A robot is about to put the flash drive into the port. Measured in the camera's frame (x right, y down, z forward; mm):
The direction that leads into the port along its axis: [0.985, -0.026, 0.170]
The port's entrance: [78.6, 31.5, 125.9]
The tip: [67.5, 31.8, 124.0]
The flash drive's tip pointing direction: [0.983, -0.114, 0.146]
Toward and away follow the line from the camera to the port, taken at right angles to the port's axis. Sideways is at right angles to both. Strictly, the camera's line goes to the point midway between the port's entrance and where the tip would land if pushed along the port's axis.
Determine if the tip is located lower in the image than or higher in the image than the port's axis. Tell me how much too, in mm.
0.0 mm

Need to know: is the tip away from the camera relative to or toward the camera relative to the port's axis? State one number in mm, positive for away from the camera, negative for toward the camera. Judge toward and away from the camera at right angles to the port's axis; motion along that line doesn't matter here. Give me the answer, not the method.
0.0

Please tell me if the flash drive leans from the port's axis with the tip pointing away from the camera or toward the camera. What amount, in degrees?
3° toward

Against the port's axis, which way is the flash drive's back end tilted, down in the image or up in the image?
down
